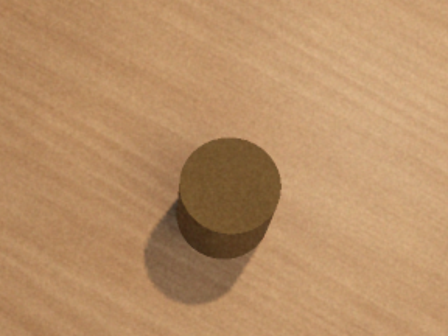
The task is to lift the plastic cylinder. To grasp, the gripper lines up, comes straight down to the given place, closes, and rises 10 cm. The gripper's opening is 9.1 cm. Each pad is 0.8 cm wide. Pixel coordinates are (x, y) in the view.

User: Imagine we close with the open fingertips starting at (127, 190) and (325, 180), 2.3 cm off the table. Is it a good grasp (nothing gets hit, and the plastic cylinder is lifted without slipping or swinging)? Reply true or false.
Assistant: true
